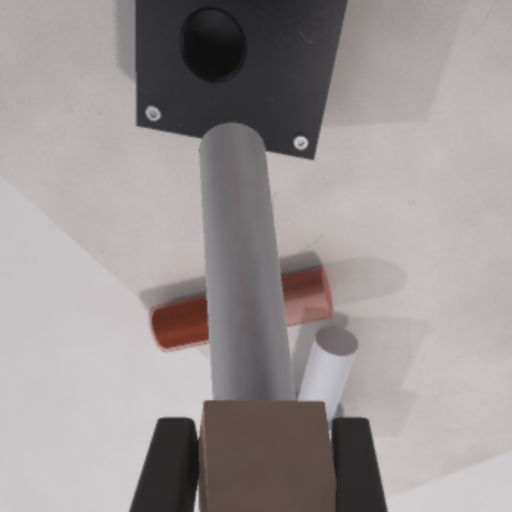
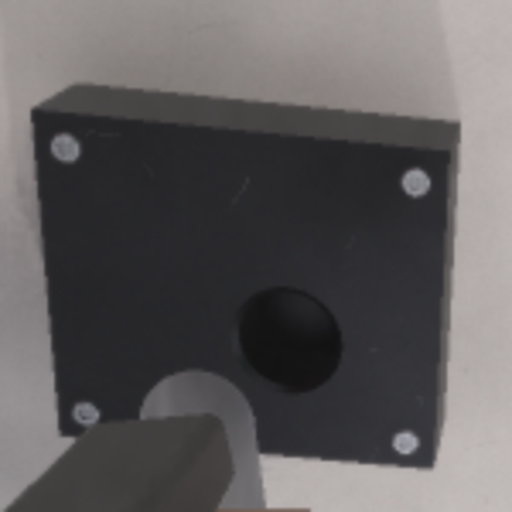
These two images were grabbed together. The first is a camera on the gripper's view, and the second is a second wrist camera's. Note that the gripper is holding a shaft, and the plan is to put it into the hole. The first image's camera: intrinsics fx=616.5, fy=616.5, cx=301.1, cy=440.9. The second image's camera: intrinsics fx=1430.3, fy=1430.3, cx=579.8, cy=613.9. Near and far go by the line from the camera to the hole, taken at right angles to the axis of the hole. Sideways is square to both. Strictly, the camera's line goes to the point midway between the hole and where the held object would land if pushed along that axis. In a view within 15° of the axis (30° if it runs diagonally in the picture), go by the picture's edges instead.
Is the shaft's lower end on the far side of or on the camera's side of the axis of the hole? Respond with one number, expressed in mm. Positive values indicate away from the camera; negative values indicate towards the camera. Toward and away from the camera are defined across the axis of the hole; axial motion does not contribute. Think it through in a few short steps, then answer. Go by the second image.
The second image: tip at (197, 422), hole at (286, 341)
The first image: tip at (231, 147), hole at (213, 46)
Let g be the gap along the axis, d the offset away from the second image's camera, and s the offset to the right in the second image
s ≈ -5.6 mm
In the second image it looks 15.6 mm out along the axis: 0.37 g + 0.93 d + 0.03 s = 15.6
In the first image it looks 17.1 mm out along the axis: 0.32 g - 0.27 d + 0.91 s = 17.1
Solving: g = 62.6 mm, d = -8.0 mm
Answer: -8.0
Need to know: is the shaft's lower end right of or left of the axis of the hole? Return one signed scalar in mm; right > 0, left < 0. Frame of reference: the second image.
-5.6
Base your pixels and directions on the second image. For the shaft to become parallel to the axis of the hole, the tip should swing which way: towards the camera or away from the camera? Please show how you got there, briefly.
Tip at (197, 422)
10 mm back along its center line: (197, 441)
If it were straight, that would be at (179, 451)
The difference has a component of 16.5 px towards the camera
At about 6.79 px/mm, that's 16.5 / 6.79 = 2.4 mm
Its tail end leans asin(2.4 / 10) = 14° that way, so its tip points away from the camera
Answer: Towards
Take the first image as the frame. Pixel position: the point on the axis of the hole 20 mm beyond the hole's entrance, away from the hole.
(206, 72)
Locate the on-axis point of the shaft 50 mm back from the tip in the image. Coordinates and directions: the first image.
(247, 326)
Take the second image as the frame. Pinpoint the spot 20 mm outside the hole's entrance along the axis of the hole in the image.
(265, 381)
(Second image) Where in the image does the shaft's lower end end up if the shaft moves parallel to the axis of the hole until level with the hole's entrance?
(280, 286)
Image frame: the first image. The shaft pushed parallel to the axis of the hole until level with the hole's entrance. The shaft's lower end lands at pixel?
(247, 49)
